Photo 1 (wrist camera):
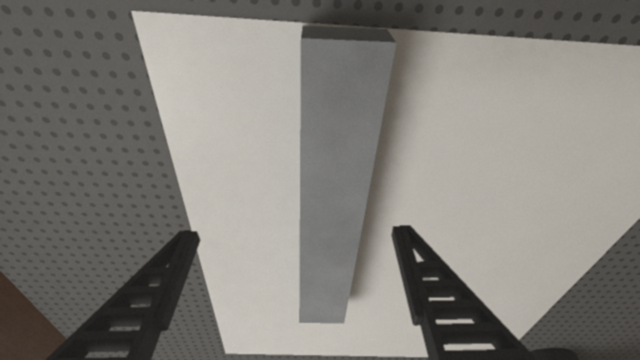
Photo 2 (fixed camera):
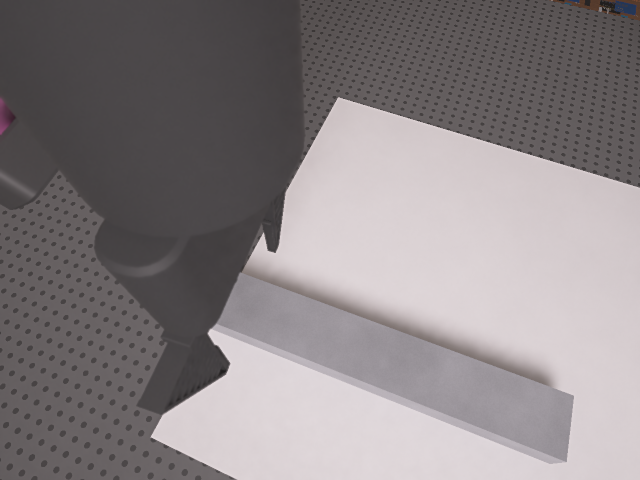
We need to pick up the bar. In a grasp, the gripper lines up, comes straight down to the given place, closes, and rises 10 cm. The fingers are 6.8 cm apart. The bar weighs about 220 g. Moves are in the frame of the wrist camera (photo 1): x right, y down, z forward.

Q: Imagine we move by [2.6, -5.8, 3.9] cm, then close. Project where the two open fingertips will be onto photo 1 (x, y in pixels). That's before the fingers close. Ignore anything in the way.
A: [285, 100] and [427, 96]

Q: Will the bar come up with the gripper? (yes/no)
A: no
